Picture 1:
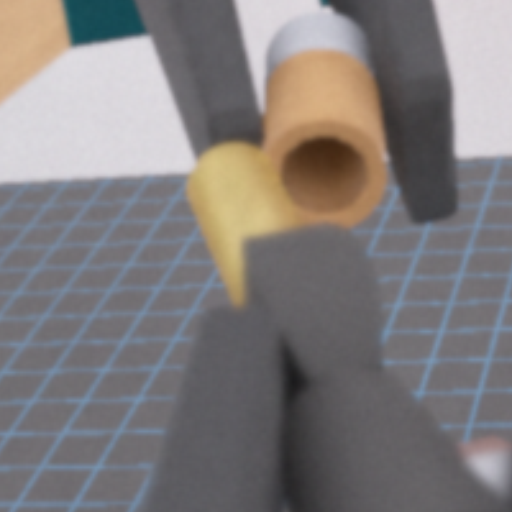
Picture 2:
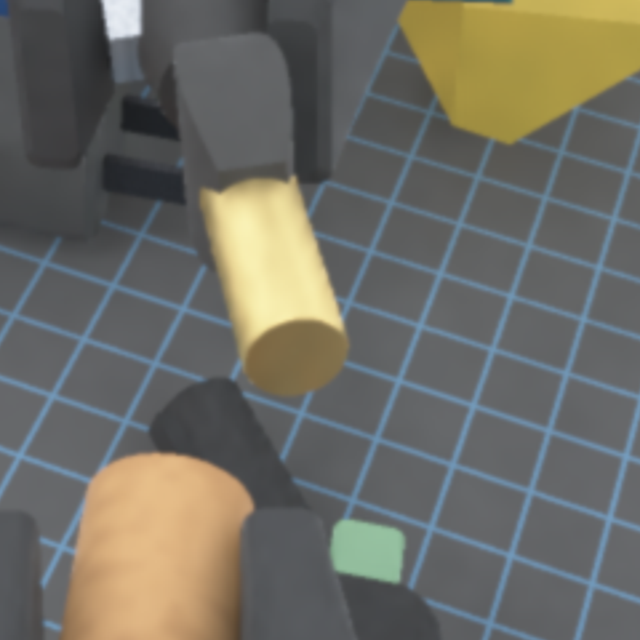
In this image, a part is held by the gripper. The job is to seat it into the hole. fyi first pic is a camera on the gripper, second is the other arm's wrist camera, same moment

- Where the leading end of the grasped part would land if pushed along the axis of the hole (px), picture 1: [233, 132]
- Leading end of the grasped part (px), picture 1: [229, 180]
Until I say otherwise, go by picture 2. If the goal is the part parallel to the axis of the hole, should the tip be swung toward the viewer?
No
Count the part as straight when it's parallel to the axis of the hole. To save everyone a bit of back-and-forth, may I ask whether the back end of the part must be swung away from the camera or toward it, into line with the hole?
Toward
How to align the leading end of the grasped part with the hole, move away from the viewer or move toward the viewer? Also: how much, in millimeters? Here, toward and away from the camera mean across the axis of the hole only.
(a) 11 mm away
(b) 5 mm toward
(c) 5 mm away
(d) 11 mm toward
c
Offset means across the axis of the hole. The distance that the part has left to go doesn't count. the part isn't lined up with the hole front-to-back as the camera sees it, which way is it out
forward, toward the camera
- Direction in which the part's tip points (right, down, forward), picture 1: [-0.33, -0.44, 0.83]
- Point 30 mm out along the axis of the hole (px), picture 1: [331, 378]
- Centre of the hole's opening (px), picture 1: [323, 176]
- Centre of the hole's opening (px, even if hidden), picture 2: [170, 507]
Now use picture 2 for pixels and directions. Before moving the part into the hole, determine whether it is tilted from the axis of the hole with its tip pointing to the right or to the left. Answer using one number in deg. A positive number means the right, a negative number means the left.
+15
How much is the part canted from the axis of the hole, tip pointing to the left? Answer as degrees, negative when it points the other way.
-15
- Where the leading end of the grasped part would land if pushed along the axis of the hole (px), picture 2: [286, 468]
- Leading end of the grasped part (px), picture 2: [296, 357]
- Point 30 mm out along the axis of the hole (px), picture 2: [219, 176]
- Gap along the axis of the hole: 9 mm
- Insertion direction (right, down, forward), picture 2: [-0.11, 0.70, -0.71]
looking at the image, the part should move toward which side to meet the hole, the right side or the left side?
the left side
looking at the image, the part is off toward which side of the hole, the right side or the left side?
the right side
